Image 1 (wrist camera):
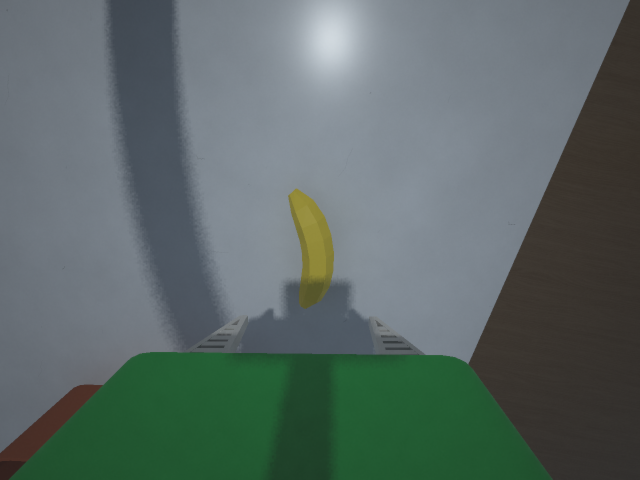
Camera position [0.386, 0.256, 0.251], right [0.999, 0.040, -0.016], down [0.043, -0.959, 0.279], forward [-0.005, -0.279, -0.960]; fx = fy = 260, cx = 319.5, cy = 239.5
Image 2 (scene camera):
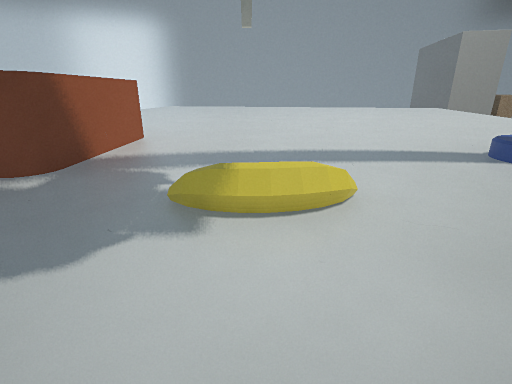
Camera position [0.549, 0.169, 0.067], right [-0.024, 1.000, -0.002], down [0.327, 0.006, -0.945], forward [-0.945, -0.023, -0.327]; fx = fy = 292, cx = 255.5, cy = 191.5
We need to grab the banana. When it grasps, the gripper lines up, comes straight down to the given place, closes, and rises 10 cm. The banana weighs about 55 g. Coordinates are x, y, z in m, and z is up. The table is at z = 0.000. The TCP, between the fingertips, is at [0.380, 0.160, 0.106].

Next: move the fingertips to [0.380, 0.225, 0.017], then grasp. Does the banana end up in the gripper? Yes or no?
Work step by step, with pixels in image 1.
Open fingertips: [273, 200] and [359, 200]
Their height above the table: 0.017 m
Way in: clear.
The fingers overlap it by 0.003 m from their tips.
They meet a corner or a slope.
That's too steep for friction to hold.
Answer: No

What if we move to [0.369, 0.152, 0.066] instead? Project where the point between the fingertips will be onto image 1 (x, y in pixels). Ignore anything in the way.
[297, 299]

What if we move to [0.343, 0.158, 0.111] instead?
[248, 324]
